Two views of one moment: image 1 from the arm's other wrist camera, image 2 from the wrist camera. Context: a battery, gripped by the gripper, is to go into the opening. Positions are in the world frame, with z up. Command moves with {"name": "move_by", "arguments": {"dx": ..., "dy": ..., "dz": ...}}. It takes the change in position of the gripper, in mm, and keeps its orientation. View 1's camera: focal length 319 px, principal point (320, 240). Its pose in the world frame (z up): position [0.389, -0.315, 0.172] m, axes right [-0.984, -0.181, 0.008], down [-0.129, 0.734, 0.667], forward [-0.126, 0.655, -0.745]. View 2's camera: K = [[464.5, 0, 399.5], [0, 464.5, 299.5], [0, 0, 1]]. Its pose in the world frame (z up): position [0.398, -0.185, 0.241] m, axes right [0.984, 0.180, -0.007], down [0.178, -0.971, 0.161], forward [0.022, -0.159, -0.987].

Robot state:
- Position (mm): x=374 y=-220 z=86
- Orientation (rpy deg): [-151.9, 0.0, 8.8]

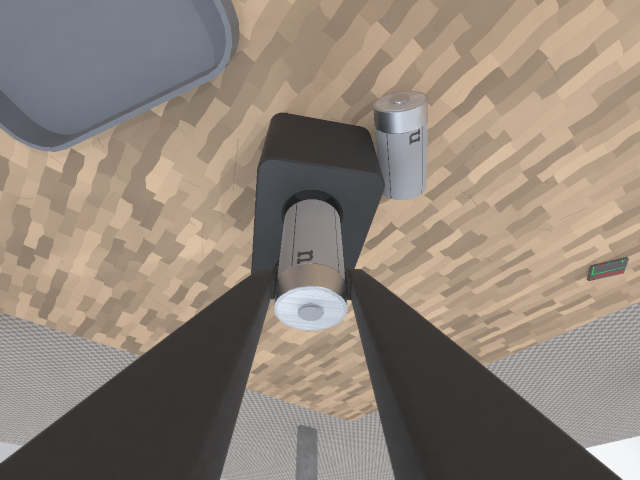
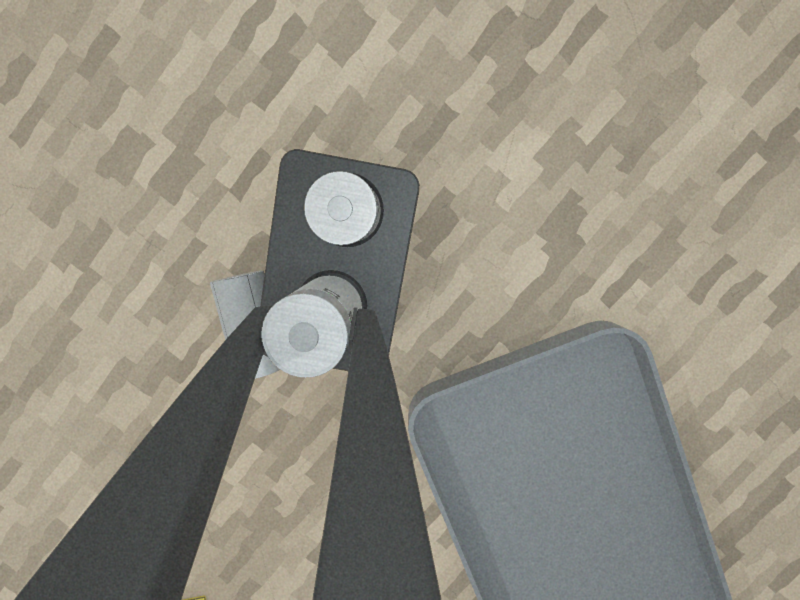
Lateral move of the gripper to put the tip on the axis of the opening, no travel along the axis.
{"name": "move_by", "arguments": {"dx": 0, "dy": 0, "dz": 0}}

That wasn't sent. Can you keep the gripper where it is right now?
{"name": "move_by", "arguments": {"dx": 0, "dy": 0, "dz": 0}}

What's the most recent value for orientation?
[-151.9, 0.0, 8.8]
